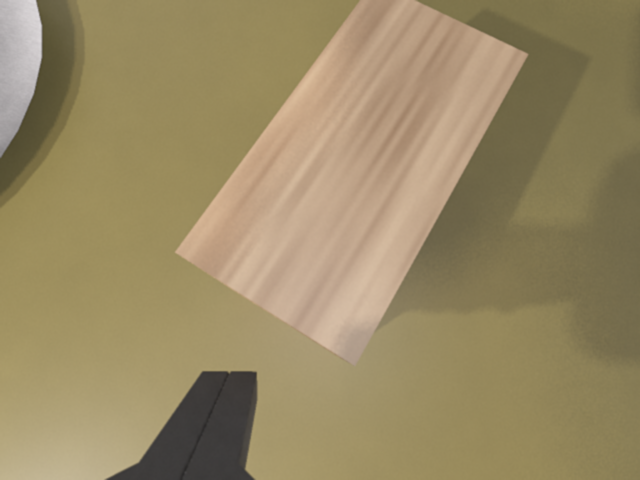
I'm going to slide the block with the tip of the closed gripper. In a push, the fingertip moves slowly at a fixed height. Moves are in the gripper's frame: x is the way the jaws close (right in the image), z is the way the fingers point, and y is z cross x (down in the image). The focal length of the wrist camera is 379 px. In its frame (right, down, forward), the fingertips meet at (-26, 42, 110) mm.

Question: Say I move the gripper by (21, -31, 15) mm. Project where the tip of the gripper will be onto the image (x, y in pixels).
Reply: (304, 269)

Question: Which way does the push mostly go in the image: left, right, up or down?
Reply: up

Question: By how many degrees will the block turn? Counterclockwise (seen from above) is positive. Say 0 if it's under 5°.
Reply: 0

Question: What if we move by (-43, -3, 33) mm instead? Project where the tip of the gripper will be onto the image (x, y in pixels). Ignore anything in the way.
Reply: (135, 329)

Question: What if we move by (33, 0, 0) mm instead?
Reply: (342, 386)
